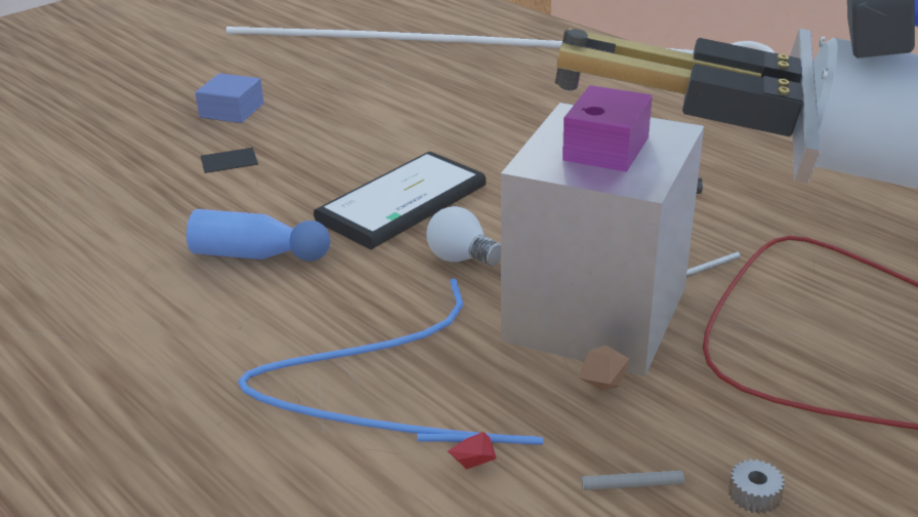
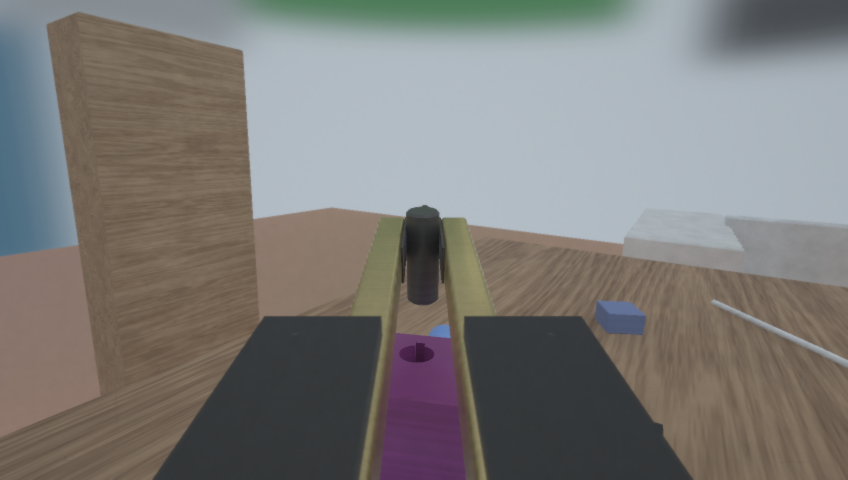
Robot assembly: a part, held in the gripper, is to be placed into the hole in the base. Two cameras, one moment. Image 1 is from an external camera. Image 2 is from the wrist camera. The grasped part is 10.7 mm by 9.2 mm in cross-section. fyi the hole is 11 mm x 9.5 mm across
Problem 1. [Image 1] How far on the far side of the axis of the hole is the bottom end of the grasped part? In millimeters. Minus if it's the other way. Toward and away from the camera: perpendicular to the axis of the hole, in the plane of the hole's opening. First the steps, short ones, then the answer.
Image 1: bottom at (567, 86), hole at (594, 111)
Image 2: bottom at (422, 298), hole at (416, 353)
Let g be the gap along the axis, d the offset away from image 1's camera, and s the offset to the right in image 1
s ≈ -13.0 mm
In image 1 it looks 10.7 mm out along the axis: 0.91 g + 0.42 d + 0.01 s = 10.7
In image 2 it looks 1.5 mm across the axis (right is positive): 0.99 d + 0.12 s = 1.5
Solving: g = 10.5 mm, d = 3.1 mm
Answer: 3.1
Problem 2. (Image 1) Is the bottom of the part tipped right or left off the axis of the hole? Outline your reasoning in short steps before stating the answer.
Bottom at (567, 86)
20 mm back along its center line: (575, 47)
If it were straight, that would be at (569, 45)
The difference has a component of 6.3 px right
At about 2.22 px/mm, that's 6.3 / 2.22 = 2.8 mm
Its back end leans asin(2.8 / 20) = 8° that way, so its bottom points left
Answer: left
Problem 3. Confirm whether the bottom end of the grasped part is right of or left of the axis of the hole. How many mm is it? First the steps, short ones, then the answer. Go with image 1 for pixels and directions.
Bottom at (567, 86), hole at (594, 111)
Gap along the axis ≈ 10.5 mm
Pushed straight in, it lands at (566, 107)
Its miss has a component of 28.1 px left
Scale that way ≈ 2.15 px/mm
Offset = 28.1 / 2.15 = 13.1 mm
Answer: 13.1 mm left
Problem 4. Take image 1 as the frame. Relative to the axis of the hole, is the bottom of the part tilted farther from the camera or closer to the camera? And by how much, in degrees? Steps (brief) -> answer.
If it were straight, the part would be seen about 66° from end-on
It's seen about 64° from end-on
Its back end leans 66 - 64 = 2° closer to the camera, so its bottom points farther from the camera
Answer: 2 deg farther
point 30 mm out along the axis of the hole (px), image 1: (598, 50)
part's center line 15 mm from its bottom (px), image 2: (422, 251)
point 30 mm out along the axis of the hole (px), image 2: (418, 244)
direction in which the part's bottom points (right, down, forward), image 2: [0.00, 0.94, 0.34]
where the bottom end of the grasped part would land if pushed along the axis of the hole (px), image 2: (422, 331)
